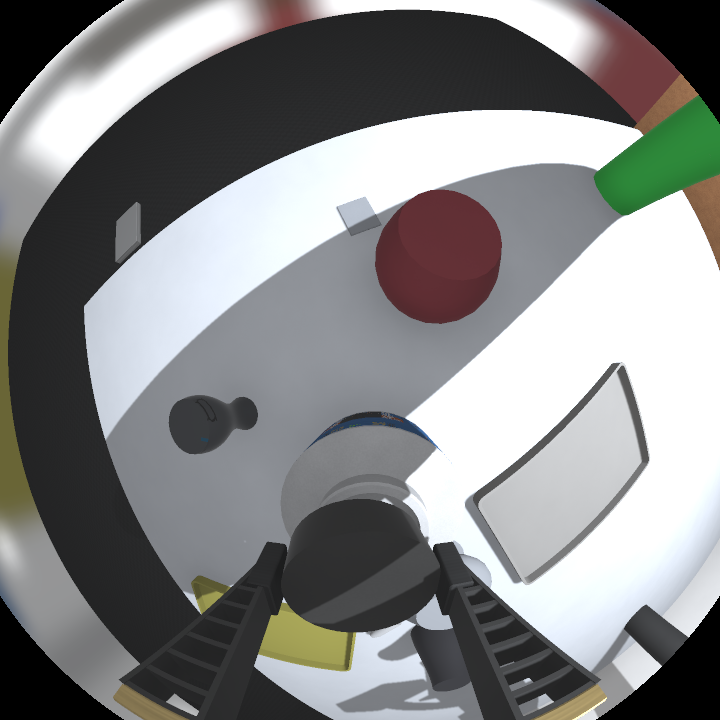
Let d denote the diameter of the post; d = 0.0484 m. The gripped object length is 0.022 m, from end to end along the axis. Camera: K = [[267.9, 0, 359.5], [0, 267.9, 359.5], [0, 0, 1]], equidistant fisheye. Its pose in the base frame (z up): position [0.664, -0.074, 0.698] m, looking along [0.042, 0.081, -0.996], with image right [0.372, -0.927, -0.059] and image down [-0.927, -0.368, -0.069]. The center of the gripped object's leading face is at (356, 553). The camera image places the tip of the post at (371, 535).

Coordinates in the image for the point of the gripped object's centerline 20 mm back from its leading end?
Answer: (362, 587)
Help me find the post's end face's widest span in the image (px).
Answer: 114 px
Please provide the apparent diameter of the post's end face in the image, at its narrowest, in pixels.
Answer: 90 px
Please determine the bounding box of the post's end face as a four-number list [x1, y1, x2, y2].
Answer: [314, 485, 428, 575]
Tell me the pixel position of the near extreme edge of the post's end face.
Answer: (375, 485)
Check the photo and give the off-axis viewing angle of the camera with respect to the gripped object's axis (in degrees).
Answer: 39.3°
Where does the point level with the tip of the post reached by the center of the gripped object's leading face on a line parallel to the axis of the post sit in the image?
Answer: (357, 546)
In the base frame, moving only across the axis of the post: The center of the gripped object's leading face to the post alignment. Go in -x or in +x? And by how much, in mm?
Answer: +x, 8 mm
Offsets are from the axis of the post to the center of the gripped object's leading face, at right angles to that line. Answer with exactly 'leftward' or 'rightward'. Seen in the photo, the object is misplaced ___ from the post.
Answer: leftward
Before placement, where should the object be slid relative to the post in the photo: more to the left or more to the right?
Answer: It should be slid more to the right.
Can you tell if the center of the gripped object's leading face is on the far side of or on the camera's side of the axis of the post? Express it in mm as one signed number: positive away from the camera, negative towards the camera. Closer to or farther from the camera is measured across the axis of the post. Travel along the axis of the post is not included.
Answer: 7
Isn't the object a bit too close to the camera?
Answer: No
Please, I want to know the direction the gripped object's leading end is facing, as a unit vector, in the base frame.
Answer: [-0.03, 0.15, -0.99]
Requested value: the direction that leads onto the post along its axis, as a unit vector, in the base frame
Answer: [0.00, 0.00, -1.00]
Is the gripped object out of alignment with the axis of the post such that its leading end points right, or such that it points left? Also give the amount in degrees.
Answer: left, 9.0°
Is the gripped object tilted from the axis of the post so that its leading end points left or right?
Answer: left
